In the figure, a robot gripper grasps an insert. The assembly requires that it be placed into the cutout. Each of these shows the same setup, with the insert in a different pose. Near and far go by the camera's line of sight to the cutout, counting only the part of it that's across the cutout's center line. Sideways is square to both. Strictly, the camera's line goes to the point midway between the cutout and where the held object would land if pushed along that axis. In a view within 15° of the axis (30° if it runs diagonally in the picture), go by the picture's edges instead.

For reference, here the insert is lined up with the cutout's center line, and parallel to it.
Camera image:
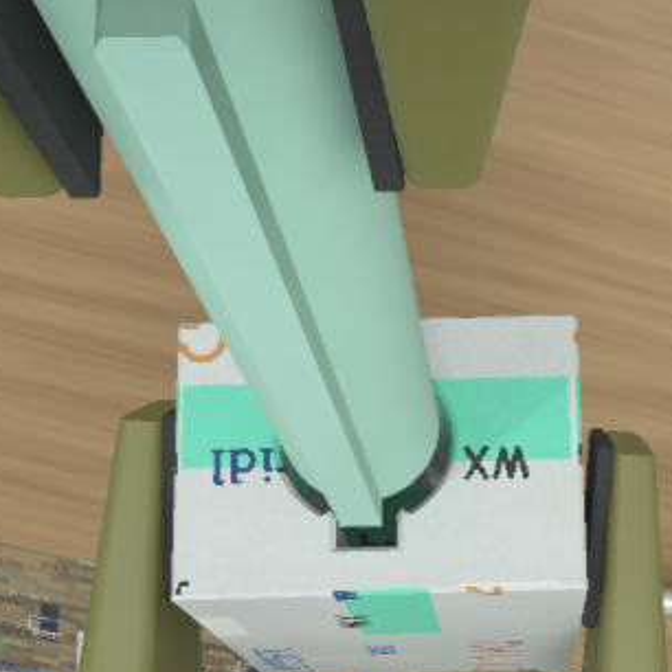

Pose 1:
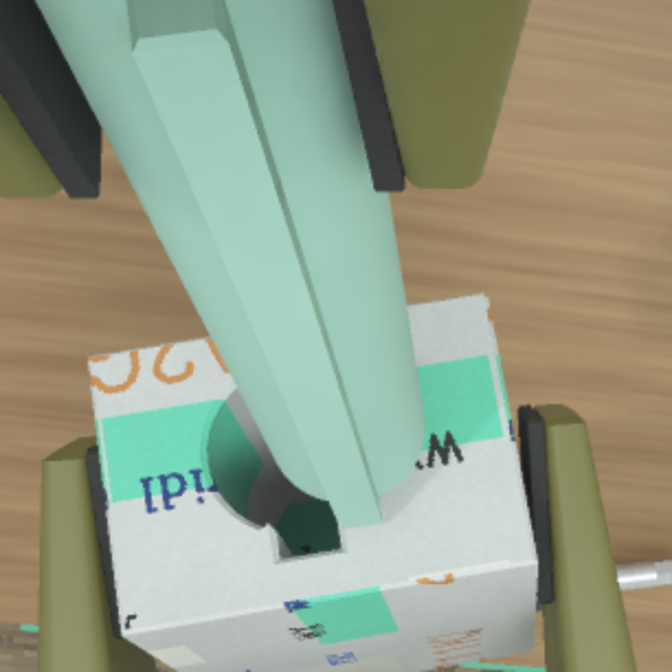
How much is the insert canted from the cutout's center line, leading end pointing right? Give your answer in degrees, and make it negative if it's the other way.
-1
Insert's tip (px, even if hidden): (347, 429)
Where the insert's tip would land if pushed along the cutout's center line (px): (349, 435)

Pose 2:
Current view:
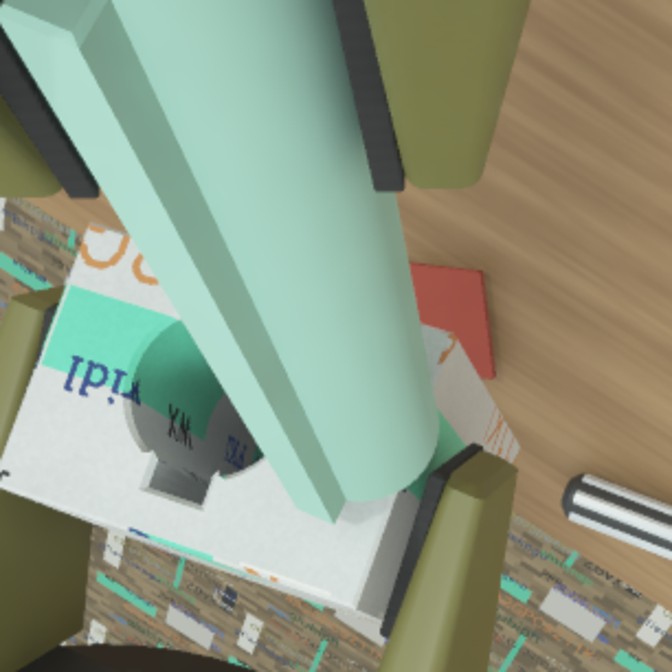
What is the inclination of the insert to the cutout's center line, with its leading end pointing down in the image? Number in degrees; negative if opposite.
6
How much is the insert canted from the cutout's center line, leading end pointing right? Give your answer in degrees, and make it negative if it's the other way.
-7
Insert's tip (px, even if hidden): (361, 428)
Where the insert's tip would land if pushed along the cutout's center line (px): (365, 431)

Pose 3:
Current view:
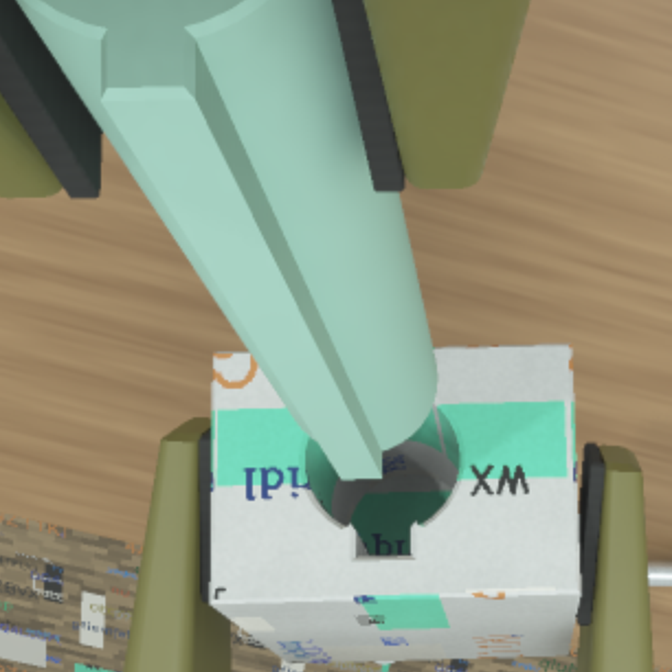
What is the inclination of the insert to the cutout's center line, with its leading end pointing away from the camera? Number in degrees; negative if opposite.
3
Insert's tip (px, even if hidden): (360, 379)
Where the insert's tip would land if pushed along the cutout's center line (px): (380, 434)

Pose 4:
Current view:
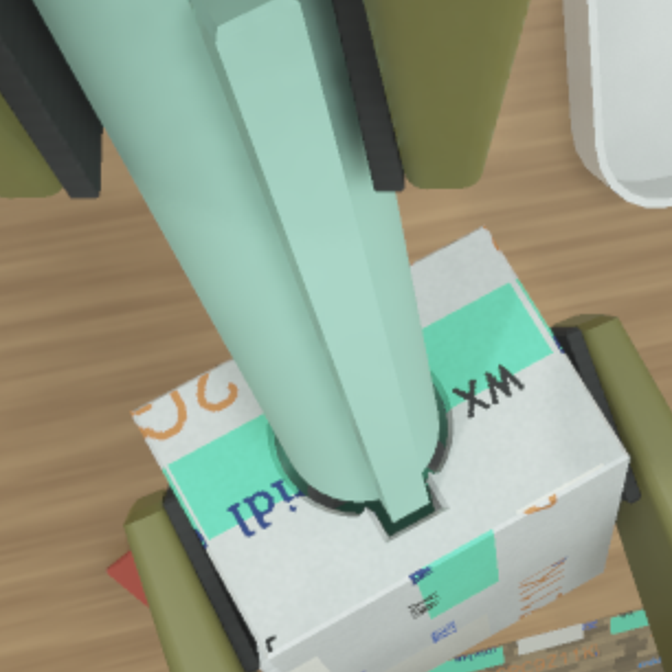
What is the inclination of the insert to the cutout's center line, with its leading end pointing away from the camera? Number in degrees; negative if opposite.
0
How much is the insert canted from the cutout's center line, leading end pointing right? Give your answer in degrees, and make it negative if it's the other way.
0
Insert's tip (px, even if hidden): (361, 428)
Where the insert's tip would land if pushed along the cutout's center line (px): (363, 433)

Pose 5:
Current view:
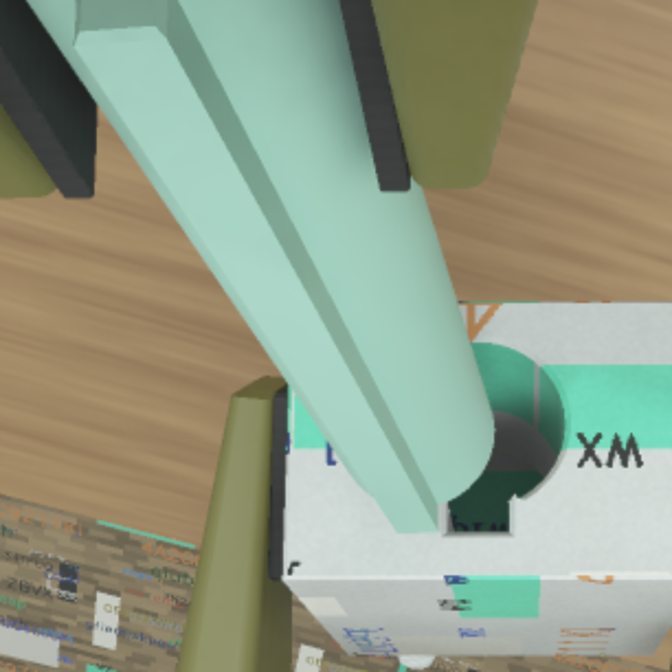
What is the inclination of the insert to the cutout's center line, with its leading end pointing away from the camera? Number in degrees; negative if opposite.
-3
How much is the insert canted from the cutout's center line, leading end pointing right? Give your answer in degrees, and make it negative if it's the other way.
5
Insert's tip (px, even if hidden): (417, 435)
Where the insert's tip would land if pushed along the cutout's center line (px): (419, 441)

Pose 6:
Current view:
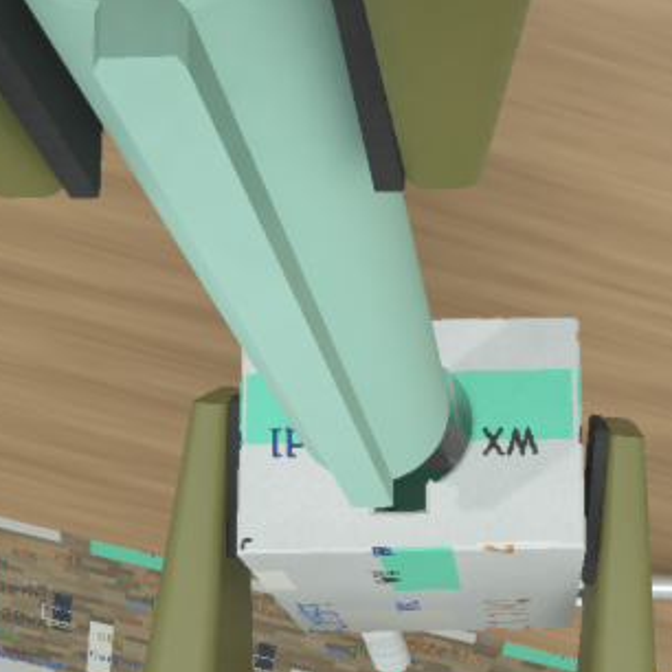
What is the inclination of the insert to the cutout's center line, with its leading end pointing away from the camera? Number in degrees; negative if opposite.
2
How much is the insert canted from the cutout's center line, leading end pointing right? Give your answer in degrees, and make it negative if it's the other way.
1
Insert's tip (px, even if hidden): (372, 408)
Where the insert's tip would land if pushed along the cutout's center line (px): (398, 487)

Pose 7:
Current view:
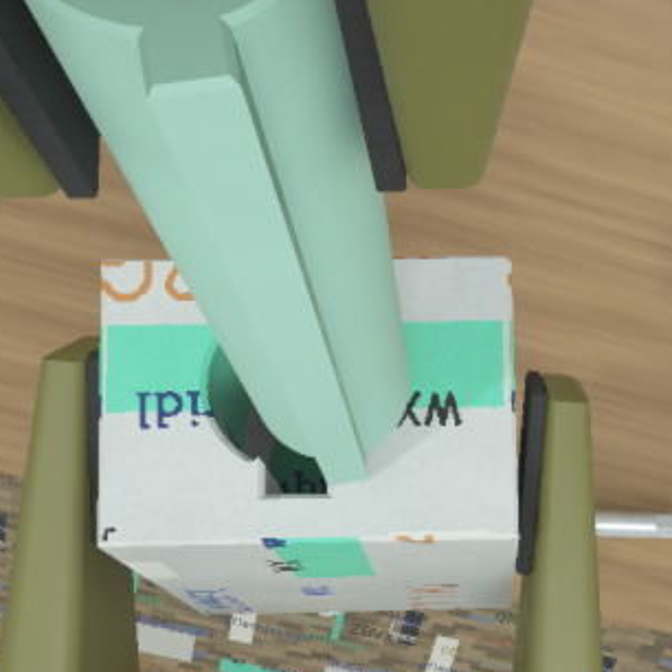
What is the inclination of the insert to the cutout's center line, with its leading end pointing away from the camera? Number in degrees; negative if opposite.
1
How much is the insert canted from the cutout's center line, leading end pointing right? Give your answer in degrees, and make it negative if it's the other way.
0
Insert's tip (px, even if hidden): (332, 384)
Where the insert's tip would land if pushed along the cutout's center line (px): (332, 385)
